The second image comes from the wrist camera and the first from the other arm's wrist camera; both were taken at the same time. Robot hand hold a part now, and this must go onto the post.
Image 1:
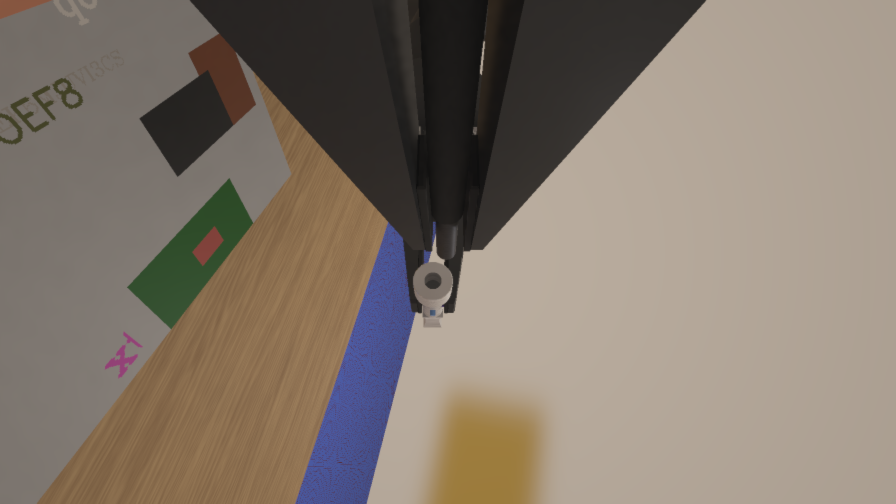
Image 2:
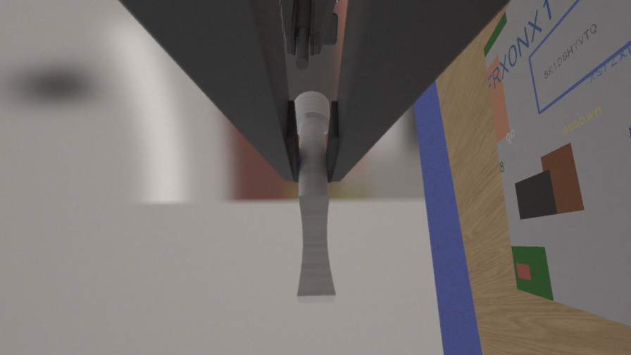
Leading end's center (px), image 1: (432, 280)
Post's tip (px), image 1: (446, 250)
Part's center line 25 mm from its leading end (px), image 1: (432, 295)
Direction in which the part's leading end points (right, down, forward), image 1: [0.04, -0.35, -0.94]
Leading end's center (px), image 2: (311, 105)
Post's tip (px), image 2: (302, 64)
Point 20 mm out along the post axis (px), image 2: (300, 89)
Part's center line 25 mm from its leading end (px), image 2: (312, 145)
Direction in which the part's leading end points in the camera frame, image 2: [-0.03, -0.83, 0.56]
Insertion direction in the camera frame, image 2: [0.00, -0.83, 0.55]
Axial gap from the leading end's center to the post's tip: 28.7 mm
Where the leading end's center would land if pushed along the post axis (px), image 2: (311, 68)
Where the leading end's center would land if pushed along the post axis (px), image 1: (431, 256)

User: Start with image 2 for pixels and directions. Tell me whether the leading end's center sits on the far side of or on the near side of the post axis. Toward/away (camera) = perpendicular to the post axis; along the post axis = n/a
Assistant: Far side

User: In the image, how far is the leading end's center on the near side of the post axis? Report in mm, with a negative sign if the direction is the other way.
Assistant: -2.0

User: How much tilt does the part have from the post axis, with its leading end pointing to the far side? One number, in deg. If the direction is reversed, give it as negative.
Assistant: 1

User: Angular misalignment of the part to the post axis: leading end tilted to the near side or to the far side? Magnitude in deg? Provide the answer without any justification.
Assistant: 1° to the far side

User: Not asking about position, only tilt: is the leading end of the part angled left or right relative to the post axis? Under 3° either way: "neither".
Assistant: neither

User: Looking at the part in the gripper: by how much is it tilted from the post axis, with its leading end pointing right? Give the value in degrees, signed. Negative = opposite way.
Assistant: -1

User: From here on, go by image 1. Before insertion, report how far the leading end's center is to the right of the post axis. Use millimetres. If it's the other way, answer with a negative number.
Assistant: -5.2

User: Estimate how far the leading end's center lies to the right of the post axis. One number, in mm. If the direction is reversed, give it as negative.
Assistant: -5.2
